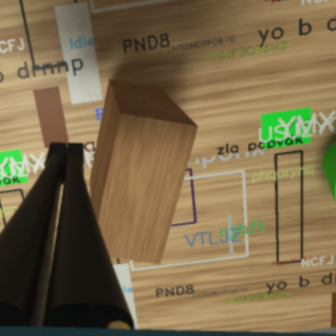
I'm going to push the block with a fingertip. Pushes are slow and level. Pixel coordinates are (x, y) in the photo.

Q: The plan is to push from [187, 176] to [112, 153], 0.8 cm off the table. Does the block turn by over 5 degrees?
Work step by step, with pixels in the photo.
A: In the photo, it goes mostly left.
The center of mass is at [131, 158]. Projected to the push's height, it's at [125, 138].
The push's line passes below the center of mass.
Pushing left, below the center of mass, turns it clockwise.
Answer: Yes.
